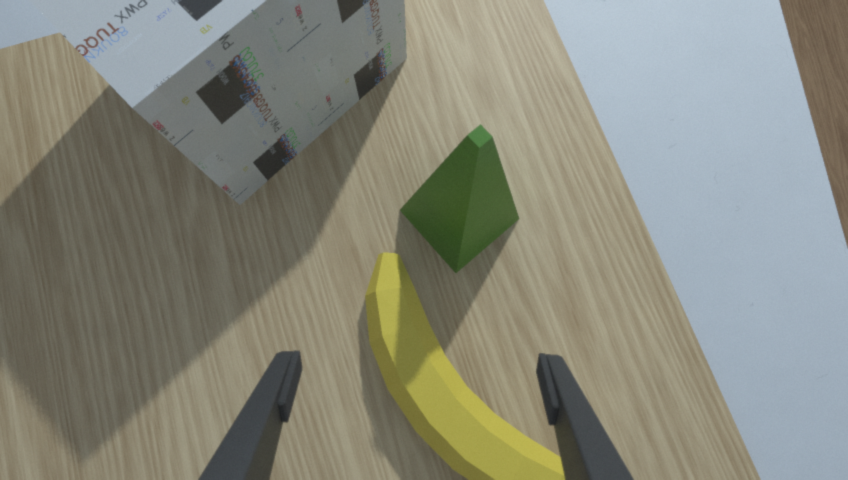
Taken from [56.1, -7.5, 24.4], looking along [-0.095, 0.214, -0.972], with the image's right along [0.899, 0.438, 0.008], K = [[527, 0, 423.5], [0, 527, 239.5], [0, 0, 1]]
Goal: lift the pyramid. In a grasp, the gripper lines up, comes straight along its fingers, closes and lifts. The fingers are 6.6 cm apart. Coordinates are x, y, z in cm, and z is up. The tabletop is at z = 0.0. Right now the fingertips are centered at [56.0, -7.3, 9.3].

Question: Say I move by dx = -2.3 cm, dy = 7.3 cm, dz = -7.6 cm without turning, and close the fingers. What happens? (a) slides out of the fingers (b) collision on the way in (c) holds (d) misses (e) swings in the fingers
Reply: c

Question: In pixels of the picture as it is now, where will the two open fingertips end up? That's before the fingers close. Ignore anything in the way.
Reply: [371, 191] and [516, 192]

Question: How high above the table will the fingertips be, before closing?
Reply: 1.7 cm
